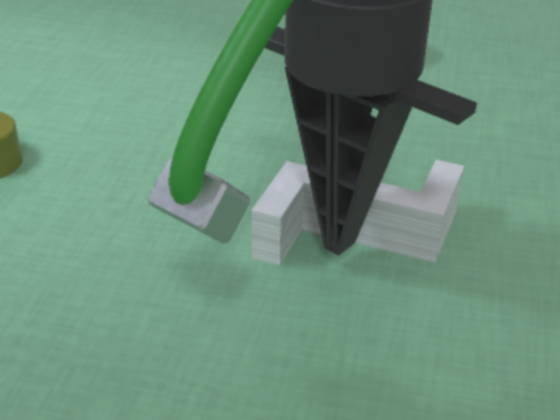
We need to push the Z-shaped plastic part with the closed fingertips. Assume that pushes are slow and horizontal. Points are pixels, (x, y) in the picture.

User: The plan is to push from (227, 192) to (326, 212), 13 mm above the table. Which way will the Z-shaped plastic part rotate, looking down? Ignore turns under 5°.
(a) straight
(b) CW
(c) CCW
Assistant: a
